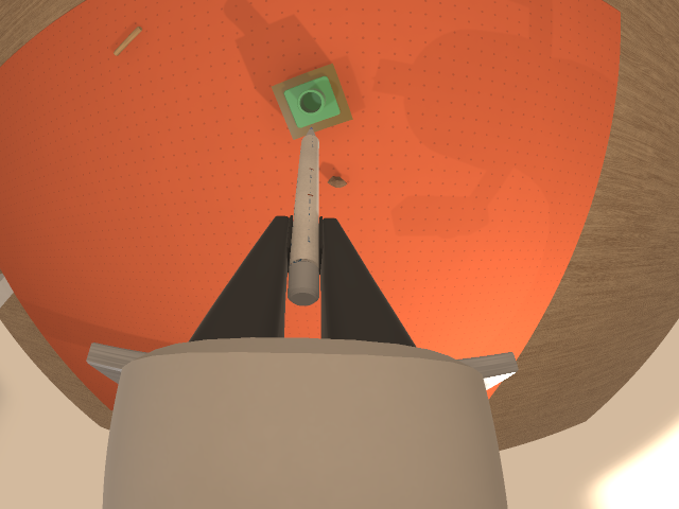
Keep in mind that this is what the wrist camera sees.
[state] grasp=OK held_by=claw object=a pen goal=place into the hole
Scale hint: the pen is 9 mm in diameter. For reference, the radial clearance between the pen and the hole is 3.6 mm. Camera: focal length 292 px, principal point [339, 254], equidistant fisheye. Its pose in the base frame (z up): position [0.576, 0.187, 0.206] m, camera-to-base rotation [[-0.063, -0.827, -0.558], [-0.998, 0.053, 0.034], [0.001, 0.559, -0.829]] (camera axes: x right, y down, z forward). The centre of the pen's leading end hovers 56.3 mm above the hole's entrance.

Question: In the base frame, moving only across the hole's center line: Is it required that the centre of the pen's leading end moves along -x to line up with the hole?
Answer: no
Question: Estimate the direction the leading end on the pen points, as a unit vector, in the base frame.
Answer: [0.26, 0.03, -0.97]
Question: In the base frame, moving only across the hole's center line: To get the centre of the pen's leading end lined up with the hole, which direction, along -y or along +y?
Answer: +y
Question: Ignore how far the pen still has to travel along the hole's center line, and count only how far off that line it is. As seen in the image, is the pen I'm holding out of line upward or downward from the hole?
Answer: downward
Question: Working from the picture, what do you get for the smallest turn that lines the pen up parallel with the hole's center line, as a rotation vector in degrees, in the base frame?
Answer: [-2, 15, 0]
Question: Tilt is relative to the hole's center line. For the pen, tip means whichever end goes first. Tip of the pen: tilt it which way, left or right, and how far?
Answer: 3° to the right
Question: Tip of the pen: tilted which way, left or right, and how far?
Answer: 3° to the left
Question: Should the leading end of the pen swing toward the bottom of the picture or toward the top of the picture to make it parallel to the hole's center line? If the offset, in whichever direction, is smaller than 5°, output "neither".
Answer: down
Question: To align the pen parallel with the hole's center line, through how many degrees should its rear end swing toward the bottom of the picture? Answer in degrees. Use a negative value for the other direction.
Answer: -15
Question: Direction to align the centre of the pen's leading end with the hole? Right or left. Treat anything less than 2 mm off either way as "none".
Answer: left
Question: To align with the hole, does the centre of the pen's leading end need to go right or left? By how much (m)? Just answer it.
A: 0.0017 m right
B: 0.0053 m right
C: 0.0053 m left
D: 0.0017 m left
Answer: C
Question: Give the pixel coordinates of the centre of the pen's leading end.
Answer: [311, 127]
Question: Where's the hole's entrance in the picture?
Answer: [310, 102]
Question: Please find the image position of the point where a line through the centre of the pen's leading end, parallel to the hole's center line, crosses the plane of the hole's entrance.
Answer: [318, 116]
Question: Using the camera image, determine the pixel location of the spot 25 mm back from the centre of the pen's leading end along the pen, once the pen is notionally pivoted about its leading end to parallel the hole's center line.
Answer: [306, 135]
